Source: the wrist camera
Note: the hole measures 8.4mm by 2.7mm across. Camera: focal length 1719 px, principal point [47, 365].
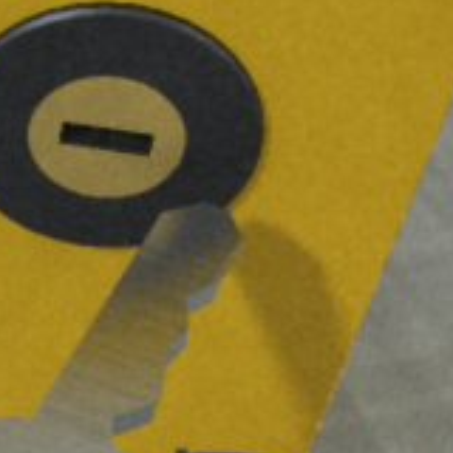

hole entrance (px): [106, 138]
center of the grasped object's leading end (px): [215, 216]
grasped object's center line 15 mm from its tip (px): [152, 320]
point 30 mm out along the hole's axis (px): [93, 389]
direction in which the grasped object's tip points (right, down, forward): [0.41, -0.64, 0.65]
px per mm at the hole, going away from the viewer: 8.5
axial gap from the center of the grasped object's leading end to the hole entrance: 4.7 mm
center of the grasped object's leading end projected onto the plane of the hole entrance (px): [215, 181]

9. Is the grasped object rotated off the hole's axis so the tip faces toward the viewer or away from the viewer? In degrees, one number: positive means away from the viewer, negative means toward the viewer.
4

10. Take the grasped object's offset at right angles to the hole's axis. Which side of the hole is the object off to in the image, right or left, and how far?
Right, 9.9 mm

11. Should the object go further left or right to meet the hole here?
left

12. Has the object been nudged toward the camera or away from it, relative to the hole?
Away from it

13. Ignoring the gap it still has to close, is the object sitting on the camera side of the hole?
No

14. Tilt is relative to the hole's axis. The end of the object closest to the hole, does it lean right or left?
It leans right.

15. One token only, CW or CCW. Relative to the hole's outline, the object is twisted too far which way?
CCW

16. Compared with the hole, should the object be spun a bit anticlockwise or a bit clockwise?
clockwise
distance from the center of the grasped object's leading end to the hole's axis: 11.1 mm
